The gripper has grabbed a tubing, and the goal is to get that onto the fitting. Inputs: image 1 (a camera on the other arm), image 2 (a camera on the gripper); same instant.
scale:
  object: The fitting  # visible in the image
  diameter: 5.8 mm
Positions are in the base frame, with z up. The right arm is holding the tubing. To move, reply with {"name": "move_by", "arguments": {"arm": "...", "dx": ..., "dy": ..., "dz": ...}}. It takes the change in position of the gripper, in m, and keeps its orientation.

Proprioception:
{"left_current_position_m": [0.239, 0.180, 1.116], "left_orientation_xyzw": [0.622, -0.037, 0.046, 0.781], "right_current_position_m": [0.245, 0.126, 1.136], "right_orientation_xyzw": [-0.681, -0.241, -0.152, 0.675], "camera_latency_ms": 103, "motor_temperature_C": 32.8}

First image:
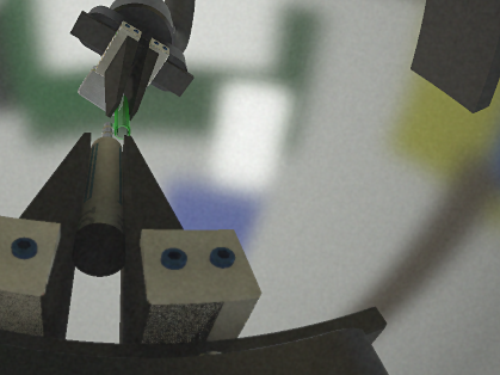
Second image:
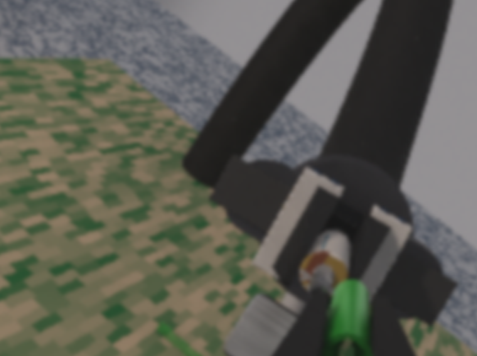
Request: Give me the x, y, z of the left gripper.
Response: [0.239, 0.180, 1.116]
